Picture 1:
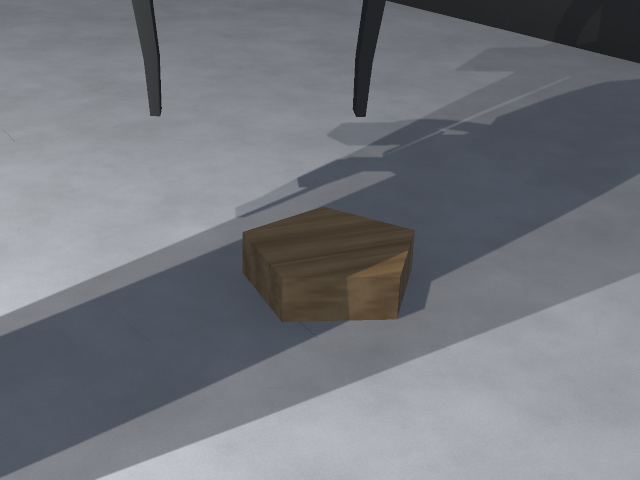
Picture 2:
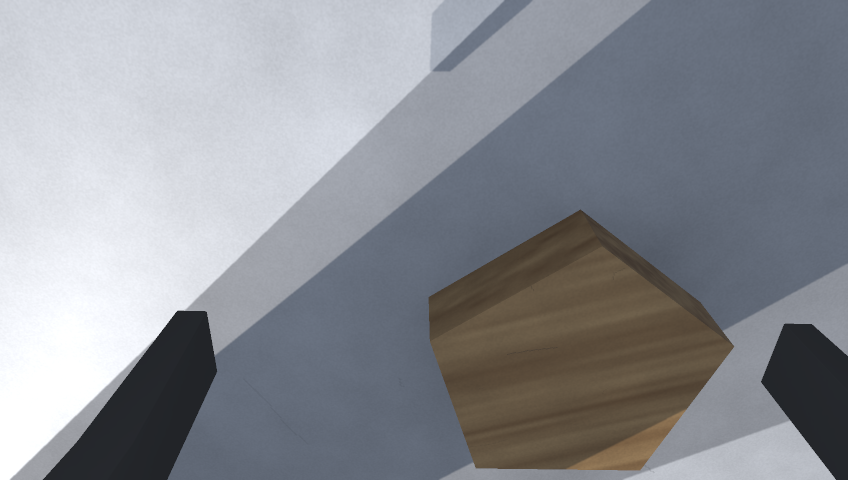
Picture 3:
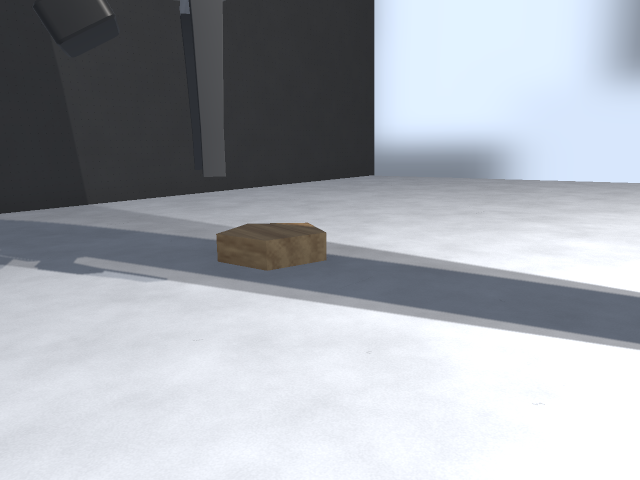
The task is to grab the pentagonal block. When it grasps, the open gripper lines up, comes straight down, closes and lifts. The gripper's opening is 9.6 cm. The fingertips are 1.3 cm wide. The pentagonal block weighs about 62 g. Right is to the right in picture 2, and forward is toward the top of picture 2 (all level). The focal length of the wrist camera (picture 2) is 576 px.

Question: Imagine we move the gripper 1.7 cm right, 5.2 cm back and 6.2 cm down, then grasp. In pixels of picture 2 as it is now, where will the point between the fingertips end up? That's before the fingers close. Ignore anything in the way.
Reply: [516, 353]

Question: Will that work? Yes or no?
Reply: No
